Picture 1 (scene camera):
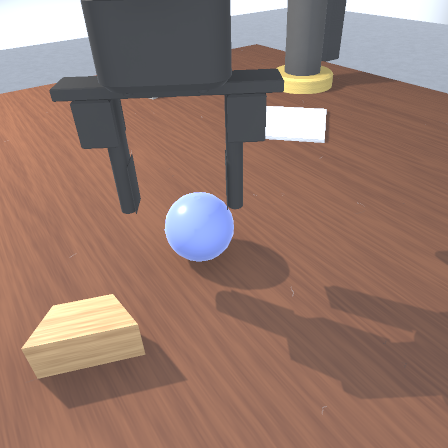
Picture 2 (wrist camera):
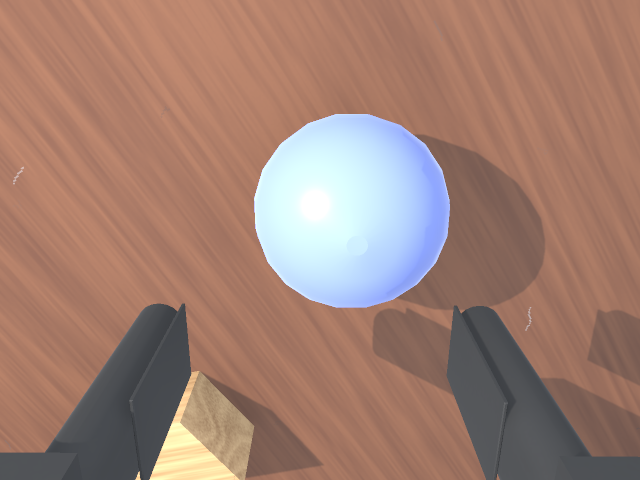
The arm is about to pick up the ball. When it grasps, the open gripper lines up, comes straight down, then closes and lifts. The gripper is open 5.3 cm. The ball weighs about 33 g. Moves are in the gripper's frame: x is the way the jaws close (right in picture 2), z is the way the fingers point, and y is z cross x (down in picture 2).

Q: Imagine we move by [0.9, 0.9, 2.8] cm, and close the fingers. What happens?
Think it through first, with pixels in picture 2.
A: Open fingertips: [252, 313] and [456, 315]
Their height above the table: 2.6 cm
Way in: clear.
The fingers overlap it by 1.2 cm from their tips.
They only catch its edge, so the first finger pushes it aside.
Answer: A finger catches its edge, and pushes it aside.

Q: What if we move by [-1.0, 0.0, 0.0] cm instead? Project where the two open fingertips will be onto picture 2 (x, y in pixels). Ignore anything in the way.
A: [138, 339] and [399, 341]

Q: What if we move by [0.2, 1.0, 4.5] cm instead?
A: [236, 289] and [419, 290]

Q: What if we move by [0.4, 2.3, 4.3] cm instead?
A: [244, 333] and [424, 334]

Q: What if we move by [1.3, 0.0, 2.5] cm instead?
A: [264, 286] and [477, 288]
